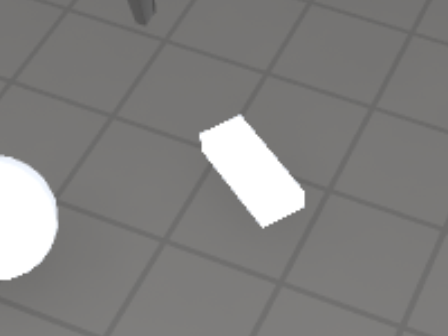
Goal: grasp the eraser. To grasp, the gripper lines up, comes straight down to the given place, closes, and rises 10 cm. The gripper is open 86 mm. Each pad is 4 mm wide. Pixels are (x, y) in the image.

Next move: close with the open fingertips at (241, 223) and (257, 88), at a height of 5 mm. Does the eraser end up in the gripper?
Yes
